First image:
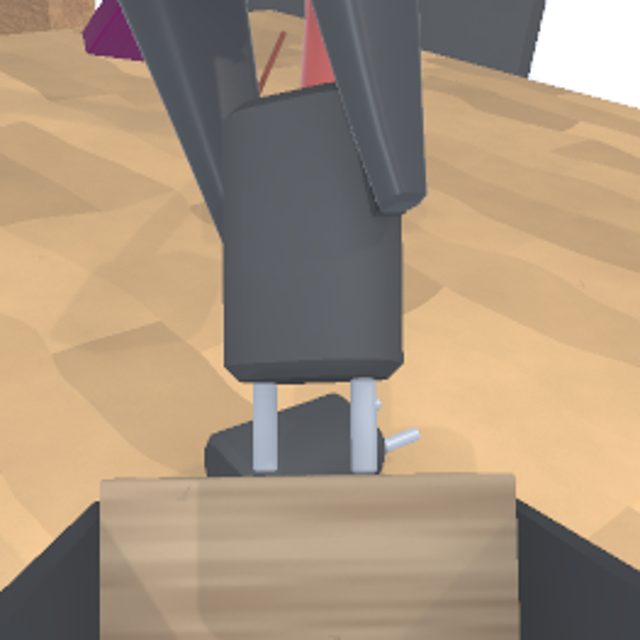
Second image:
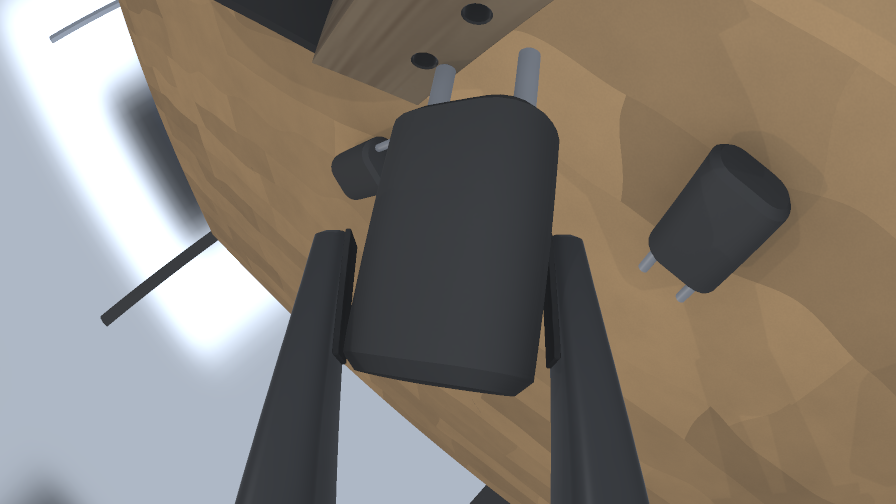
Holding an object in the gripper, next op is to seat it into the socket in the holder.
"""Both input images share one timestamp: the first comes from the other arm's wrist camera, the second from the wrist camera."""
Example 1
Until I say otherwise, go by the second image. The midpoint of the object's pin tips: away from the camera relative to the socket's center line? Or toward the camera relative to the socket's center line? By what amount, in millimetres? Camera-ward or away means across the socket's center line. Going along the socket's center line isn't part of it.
away, 5 mm

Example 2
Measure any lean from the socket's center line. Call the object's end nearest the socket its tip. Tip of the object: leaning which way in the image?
Right

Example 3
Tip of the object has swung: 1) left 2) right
2

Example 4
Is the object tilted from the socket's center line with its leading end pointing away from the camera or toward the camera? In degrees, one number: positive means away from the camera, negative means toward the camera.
1.4

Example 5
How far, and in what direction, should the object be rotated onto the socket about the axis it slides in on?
28.6 degrees counterclockwise

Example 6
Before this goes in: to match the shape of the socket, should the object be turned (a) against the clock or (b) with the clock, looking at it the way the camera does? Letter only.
a

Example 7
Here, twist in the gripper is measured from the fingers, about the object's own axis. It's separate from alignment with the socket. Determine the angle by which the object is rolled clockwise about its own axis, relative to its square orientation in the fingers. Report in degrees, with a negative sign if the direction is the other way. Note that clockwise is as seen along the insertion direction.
-28.5
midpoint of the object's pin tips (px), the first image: (313, 472)
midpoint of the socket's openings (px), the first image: (317, 475)
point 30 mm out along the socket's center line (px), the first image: (314, 294)
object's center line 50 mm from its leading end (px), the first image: (310, 188)
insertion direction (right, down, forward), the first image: [0.01, 1.00, -0.05]
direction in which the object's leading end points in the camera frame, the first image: [0.01, 1.00, 0.00]
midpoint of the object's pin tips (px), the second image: (486, 60)
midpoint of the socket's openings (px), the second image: (448, 38)
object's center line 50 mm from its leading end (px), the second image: (446, 299)
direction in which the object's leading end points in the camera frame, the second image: [0.16, -0.94, 0.29]
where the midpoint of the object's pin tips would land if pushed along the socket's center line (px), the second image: (486, 59)
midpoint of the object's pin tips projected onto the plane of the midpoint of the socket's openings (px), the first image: (313, 475)
